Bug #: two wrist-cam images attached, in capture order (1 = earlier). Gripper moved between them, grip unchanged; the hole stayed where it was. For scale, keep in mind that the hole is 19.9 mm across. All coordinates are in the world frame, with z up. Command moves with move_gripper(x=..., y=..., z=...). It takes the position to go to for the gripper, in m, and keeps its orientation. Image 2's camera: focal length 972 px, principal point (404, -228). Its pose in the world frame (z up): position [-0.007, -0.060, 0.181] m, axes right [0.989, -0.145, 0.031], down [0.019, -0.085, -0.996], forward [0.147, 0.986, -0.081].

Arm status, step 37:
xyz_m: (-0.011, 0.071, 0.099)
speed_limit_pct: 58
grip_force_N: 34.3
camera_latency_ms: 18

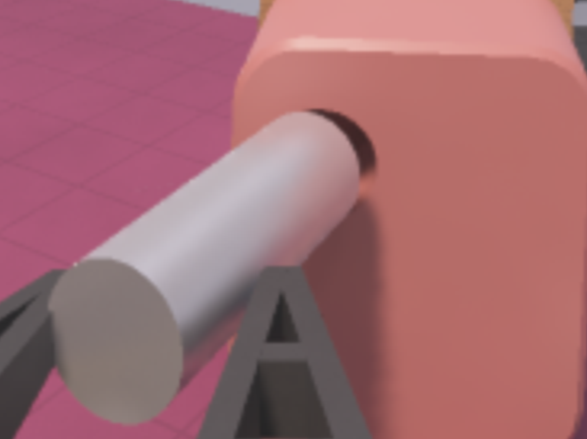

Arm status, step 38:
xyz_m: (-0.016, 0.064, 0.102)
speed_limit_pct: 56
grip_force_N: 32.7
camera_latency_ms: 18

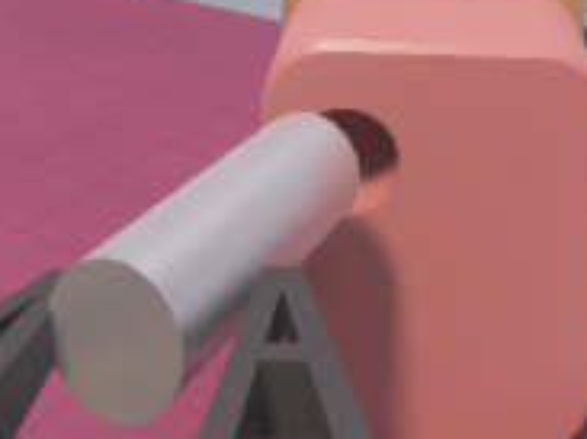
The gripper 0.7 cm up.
move_gripper(x=-0.016, y=0.064, z=0.109)

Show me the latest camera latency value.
18 ms

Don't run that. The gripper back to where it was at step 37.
move_gripper(x=-0.011, y=0.071, z=0.099)
